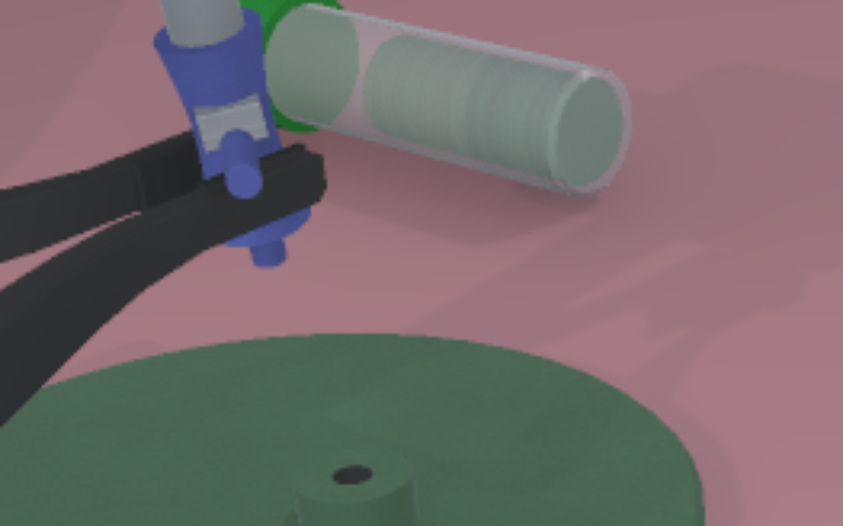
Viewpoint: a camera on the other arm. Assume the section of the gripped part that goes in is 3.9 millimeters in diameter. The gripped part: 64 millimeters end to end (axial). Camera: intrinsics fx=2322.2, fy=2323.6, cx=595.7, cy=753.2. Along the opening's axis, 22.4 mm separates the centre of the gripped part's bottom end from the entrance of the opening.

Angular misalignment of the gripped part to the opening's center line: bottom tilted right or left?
Right

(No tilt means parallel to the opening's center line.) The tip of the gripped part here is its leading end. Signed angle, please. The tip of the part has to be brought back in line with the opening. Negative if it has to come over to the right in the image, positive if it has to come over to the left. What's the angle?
6°

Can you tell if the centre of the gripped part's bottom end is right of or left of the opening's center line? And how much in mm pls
Left, 5.5 mm

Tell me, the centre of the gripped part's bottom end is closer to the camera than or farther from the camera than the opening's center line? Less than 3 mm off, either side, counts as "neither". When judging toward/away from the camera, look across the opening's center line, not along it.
Farther

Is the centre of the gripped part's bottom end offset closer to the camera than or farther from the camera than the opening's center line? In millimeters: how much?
Farther, 10.9 mm

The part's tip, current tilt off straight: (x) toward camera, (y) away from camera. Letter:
y

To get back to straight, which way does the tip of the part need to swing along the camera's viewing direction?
Toward the camera

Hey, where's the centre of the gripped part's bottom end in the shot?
(270, 259)

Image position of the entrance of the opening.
(352, 475)

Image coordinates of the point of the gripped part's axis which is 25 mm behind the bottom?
(212, 48)

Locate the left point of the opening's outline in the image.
(333, 477)

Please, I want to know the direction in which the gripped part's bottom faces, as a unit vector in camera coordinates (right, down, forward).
[0.16, 0.75, 0.64]

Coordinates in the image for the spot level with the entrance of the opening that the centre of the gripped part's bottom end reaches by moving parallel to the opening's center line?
(299, 439)

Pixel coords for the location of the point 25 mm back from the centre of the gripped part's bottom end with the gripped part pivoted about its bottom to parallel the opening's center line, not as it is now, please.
(235, 37)

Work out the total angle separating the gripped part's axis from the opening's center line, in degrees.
8 degrees
